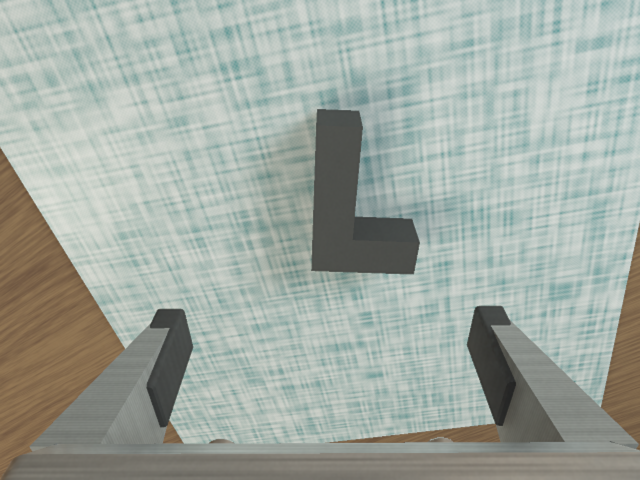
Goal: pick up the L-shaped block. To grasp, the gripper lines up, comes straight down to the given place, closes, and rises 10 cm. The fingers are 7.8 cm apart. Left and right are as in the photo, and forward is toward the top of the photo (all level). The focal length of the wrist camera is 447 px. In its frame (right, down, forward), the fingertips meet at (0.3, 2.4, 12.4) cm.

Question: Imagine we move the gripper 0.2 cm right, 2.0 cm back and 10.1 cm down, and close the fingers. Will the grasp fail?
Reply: No.
